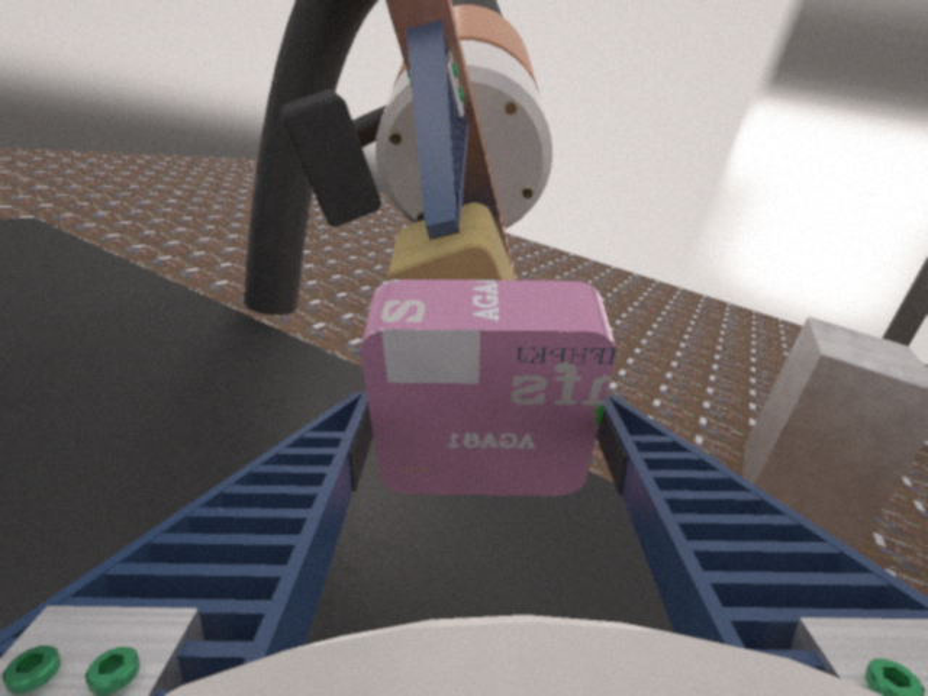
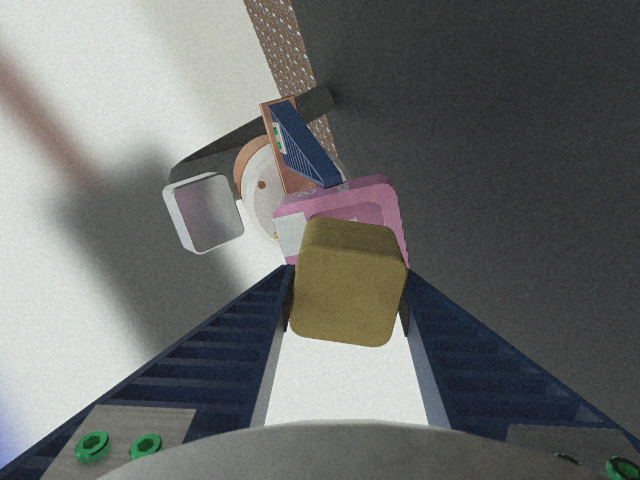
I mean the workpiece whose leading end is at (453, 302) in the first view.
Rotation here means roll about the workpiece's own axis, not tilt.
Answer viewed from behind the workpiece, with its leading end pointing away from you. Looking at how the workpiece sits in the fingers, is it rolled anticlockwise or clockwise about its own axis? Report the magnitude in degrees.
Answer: clockwise, 7.4°
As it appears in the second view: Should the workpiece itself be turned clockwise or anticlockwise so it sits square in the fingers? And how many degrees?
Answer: anticlockwise, 7.4°
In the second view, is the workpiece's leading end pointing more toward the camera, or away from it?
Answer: away
